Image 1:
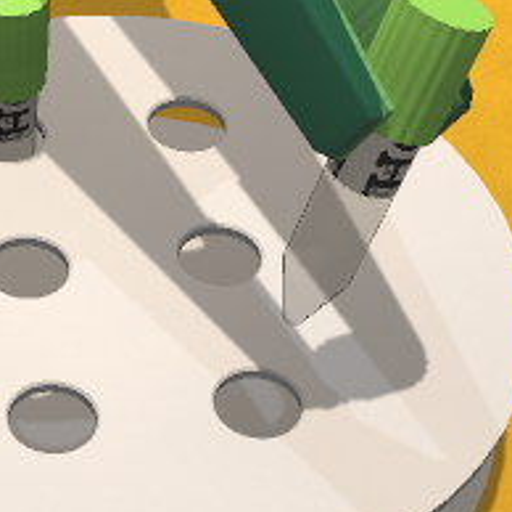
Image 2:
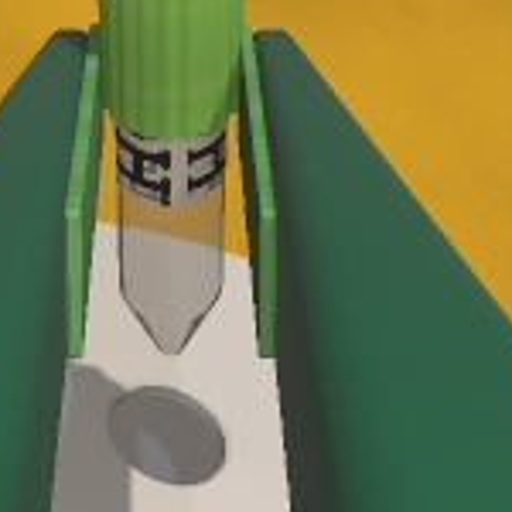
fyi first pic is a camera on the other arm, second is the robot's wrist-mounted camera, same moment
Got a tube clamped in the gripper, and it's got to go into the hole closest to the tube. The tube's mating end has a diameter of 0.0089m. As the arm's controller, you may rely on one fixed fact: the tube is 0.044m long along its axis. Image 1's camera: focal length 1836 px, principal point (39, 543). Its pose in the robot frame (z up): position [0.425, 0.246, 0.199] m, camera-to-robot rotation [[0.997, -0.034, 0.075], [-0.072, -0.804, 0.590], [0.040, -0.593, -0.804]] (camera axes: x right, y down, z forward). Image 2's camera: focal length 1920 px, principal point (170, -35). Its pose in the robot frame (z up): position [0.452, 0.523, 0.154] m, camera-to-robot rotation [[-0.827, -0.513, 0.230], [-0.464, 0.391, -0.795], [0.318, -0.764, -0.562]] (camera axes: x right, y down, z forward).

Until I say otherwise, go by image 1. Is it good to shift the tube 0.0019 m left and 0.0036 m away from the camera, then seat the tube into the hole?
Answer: No. That move goes the wrong way. Swing the tube's upper end 12° left and 14° toward the camera, pivoting on its leading end. Move the tube 0.0019 m left and 0.0036 m toward the camera. Then slide it straight in.
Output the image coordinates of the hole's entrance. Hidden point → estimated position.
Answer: (258, 402)
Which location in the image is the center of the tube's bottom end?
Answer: (291, 320)
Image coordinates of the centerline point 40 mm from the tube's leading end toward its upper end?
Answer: (431, 35)
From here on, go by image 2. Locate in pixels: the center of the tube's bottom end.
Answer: (170, 346)
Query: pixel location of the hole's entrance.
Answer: (169, 431)
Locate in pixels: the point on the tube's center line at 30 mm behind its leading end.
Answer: (170, 88)
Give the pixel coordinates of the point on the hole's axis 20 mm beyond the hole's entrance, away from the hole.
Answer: (242, 287)
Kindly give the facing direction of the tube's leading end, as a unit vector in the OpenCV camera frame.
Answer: [0.00, 0.80, 0.60]
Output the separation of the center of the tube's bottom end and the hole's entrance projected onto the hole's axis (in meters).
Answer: 0.0121 m
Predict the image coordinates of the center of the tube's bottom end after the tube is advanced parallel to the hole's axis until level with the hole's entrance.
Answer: (129, 432)
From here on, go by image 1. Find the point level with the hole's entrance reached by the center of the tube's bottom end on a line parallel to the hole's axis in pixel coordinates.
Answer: (277, 385)
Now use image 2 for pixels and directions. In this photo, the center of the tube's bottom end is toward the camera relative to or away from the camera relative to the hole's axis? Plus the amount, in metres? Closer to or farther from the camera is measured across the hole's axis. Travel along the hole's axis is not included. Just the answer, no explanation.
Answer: Toward, 0.0023 m
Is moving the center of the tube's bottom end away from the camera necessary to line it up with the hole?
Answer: Yes
